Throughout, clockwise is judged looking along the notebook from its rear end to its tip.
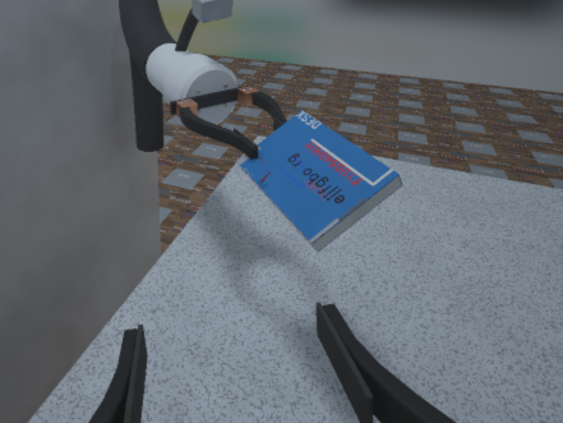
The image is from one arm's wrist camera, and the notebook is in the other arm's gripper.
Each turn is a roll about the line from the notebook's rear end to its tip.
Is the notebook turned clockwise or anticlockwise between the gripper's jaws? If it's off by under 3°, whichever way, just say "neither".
clockwise
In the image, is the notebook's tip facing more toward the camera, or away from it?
toward
